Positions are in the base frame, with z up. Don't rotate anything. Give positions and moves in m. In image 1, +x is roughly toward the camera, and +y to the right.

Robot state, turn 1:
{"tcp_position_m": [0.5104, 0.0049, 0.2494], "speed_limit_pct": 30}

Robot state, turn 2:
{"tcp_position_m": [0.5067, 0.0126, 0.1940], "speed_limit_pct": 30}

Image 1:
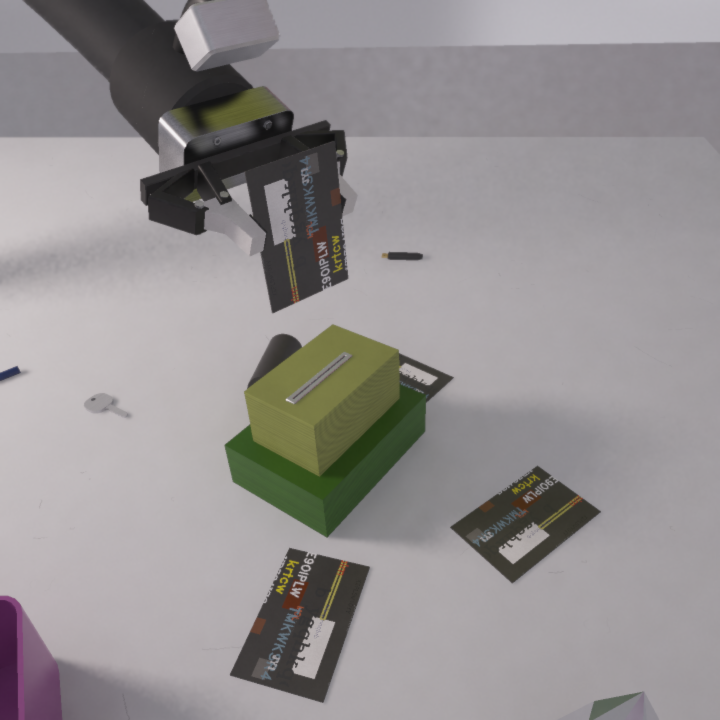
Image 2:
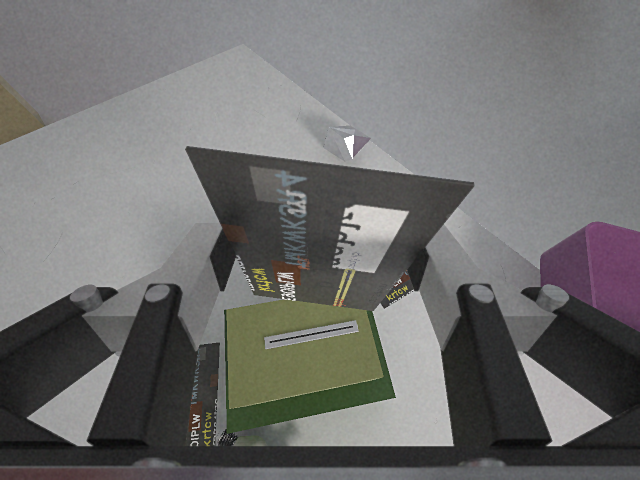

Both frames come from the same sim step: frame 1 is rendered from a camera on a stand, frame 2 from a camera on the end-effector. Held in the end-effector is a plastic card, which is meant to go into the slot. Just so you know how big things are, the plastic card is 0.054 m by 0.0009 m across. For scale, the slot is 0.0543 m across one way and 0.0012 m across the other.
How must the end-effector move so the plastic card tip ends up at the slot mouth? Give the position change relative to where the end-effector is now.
[-0.0033, 0.0007, -0.0636]
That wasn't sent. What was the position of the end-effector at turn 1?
[0.5104, 0.0049, 0.2494]
